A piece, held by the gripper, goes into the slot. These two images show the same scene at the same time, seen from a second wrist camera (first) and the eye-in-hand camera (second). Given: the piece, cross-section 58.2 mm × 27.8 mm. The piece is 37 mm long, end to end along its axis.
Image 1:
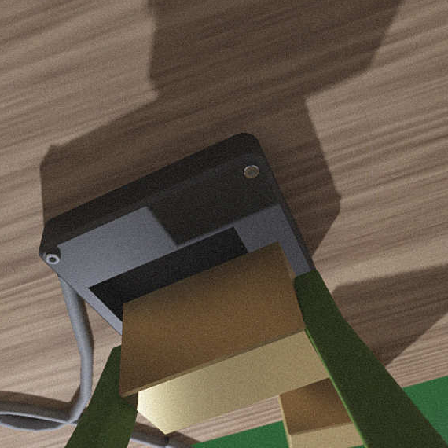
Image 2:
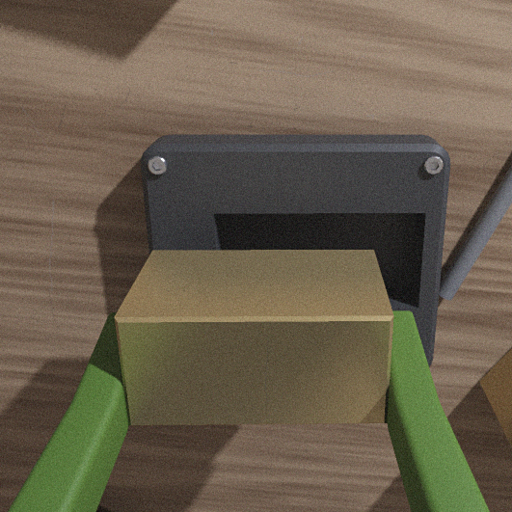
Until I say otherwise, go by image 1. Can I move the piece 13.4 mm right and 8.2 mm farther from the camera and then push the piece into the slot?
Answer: No. That move goes the wrong way. Shift the piece 13.4 mm left and 8.2 mm farther from the camera. Then slide it straight in.
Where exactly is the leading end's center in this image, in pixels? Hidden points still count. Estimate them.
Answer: (215, 295)
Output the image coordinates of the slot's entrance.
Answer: (177, 282)
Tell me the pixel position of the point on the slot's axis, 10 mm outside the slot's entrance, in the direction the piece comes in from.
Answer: (178, 301)
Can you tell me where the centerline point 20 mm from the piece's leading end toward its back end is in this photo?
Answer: (221, 341)
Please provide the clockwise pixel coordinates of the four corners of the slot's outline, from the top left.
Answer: (87, 287), (233, 226), (263, 277), (129, 329)
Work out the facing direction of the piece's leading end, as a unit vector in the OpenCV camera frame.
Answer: [-0.12, -0.63, 0.77]
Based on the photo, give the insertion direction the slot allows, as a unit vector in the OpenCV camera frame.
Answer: [-0.13, -0.64, 0.76]
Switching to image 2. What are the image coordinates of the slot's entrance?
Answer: (319, 262)
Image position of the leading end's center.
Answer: (265, 295)
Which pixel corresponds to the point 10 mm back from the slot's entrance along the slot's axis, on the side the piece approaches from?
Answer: (320, 276)
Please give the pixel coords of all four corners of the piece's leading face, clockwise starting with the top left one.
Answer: (156, 251), (370, 251), (366, 336), (165, 337)
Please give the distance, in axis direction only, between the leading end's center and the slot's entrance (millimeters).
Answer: 16.2
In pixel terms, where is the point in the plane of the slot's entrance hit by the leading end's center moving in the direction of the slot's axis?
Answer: (267, 271)
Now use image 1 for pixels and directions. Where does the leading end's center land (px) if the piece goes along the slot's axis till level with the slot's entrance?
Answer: (210, 263)
